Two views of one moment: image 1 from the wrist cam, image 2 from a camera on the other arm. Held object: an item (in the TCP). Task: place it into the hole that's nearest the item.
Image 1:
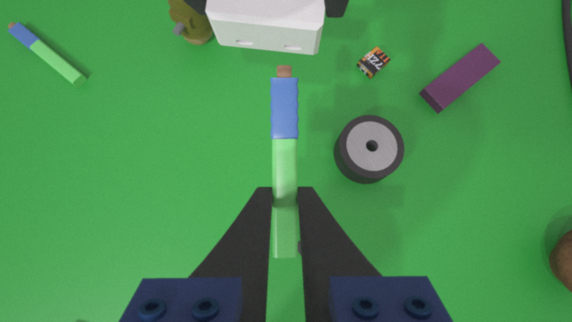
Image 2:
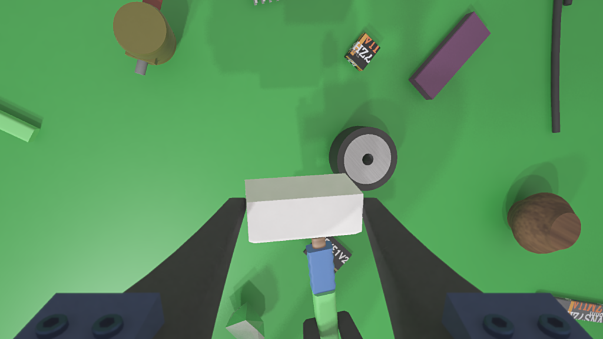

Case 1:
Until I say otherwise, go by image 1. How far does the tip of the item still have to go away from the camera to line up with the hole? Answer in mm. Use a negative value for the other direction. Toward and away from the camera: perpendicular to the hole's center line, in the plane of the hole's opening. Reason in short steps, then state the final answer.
Image 1: tip at (284, 65), hole at (292, 47)
Image 2: tip at (318, 236), hole at (324, 218)
Let g be the gap along the axis, d the offset away from image 1's camera, and s the offset to the right in image 1
s ≈ -2.4 mm
In image 1 it looks 6.8 mm out along the axis: 0.9 g + 0.43 d = 6.8
In image 2 it looks 7.2 mm out along the axis: 0.9 g - 0.41 d - 0.12 s = 7.2
Solving: g = 7.6 mm, d = -0.1 mm
Final answer: +0.1
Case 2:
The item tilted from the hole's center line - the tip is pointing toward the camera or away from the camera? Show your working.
If it were straight, the item would be seen about 68° from end-on
It's seen about 75° from end-on
Its back end leans 75 - 68 = 7° away from the camera, so its tip points toward the camera
Final answer: Toward
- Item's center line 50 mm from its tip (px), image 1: (284, 199)
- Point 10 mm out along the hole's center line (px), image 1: (289, 72)
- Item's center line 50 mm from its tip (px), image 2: (326, 324)
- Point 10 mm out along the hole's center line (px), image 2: (323, 241)
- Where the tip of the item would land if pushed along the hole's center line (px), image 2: (318, 219)
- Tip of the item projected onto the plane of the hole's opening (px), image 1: (286, 46)
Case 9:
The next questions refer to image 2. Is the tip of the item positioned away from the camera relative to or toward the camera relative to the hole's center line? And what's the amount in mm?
Toward, 0.7 mm
